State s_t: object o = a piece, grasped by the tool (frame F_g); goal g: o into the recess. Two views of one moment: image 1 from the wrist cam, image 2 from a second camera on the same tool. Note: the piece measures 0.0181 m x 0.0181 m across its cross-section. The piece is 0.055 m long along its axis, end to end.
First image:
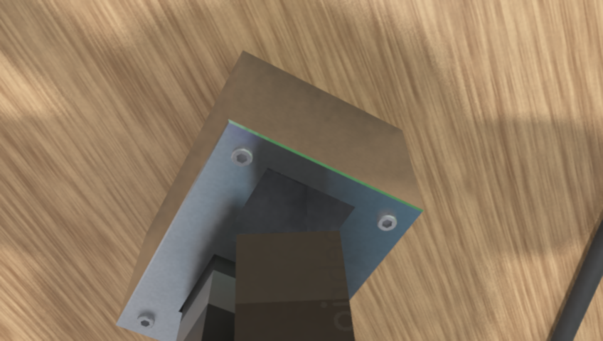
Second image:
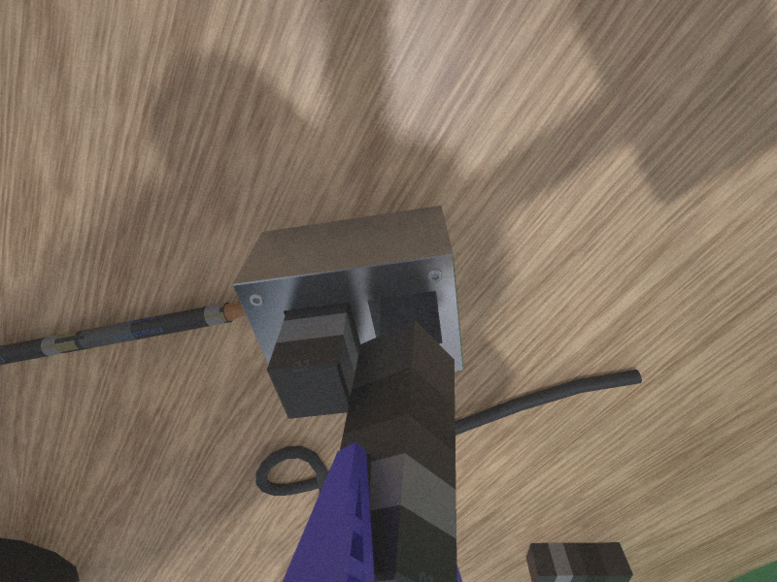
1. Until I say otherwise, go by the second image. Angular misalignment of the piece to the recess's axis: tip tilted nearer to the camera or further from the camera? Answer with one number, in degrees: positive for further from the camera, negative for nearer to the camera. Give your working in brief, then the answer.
If it were straight, the piece would be seen about 42° from end-on
It's seen about 51° from end-on
Its rear end leans 51 - 42 = 9° further from the camera, so its tip points nearer to the camera
So: -9

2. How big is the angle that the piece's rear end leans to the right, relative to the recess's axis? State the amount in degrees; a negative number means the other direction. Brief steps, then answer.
Tip at (407, 349)
50 mm back along its center line: (388, 561)
If it were straight, that would be at (417, 545)
The difference has a component of 30.1 px to the left
At about 5.58 px/mm, that's 30.1 / 5.58 = 5.4 mm
Its rear end leans asin(5.4 / 50) = 6° that way, so its tip points to the right
So: -6

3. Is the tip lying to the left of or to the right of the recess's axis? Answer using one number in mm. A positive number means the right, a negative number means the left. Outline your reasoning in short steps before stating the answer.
Tip at (407, 349), recess at (406, 322)
Gap along the axis ≈ 11.6 mm
Pushed straight in, it lands at (406, 322)
Its miss has a component of 0.1 px to the right
Scale that way ≈ 3.4 px/mm
Offset = 0.1 / 3.4 = 0.0 mm
So: 0.0

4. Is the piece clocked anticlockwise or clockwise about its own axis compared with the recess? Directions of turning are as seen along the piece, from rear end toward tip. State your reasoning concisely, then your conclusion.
Across its tip, its midline runs from (384, 358) to (433, 339)
Matched to the recess, that would run from (378, 350) to (438, 348)
So it's rolled about 28° anticlockwise
So: anticlockwise
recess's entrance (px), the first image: (288, 222)
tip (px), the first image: (288, 261)
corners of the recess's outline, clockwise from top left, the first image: (267, 167), (355, 207), (307, 271), (224, 237)
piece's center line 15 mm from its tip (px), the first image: (292, 331)
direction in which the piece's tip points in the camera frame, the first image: [-0.06, -0.69, 0.72]
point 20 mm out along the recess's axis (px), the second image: (408, 371)
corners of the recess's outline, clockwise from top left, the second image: (367, 299), (436, 290), (442, 343), (379, 350)
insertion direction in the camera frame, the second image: [0.00, -0.55, 0.83]
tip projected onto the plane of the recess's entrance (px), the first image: (289, 222)
